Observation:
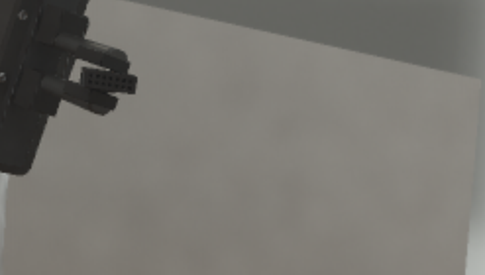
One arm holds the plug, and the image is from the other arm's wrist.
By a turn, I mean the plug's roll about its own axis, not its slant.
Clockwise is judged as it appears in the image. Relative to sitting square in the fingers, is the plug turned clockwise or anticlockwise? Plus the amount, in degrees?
anticlockwise, 11°
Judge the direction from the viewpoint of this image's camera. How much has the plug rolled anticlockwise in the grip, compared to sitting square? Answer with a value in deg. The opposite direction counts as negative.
11
